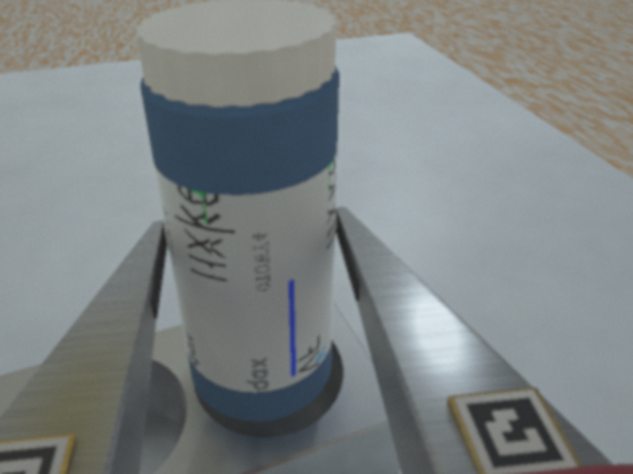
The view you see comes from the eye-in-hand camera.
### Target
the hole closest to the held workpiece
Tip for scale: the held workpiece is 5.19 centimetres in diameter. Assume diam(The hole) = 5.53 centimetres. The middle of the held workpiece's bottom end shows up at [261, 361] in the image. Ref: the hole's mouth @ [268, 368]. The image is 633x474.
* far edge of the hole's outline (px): [264, 313]
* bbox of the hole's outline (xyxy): [193, 313, 343, 437]
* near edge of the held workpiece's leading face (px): [264, 419]
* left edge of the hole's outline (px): [193, 374]
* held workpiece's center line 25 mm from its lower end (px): [257, 313]
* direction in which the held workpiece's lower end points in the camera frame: [0.03, 0.85, 0.53]
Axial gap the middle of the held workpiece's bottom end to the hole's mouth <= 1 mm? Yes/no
yes
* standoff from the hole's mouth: 0.6 mm
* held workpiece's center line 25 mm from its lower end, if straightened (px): [257, 313]
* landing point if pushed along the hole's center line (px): [261, 362]
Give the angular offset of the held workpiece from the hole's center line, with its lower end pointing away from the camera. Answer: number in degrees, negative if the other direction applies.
0.0
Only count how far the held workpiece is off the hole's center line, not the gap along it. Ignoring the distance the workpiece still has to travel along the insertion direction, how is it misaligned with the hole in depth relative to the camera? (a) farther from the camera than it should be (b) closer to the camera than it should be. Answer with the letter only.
a
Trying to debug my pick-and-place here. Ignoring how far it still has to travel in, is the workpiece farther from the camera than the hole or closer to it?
Farther
